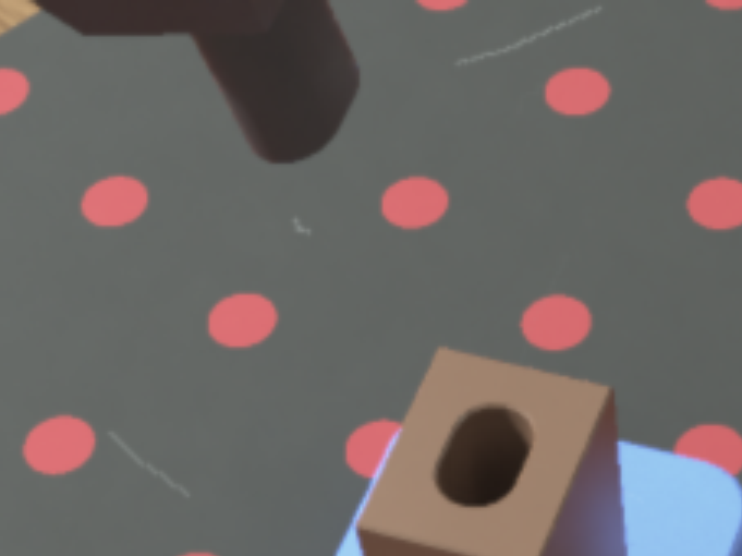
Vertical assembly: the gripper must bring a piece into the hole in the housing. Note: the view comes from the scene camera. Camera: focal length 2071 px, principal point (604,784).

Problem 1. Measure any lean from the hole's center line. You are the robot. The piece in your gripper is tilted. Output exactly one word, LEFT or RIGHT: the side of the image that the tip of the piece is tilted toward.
RIGHT
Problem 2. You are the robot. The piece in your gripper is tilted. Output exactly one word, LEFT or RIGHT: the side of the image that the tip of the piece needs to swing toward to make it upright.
LEFT
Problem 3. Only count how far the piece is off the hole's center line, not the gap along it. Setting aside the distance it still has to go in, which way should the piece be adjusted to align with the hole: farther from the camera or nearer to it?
Nearer
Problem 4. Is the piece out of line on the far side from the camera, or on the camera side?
On the far side from the camera, 3.1 mm.
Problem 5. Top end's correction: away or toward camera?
toward
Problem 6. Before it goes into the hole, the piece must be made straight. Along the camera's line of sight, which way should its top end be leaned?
Toward the camera
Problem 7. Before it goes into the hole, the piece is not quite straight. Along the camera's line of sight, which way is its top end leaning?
Away from the camera
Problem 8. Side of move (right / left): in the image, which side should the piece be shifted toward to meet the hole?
Right
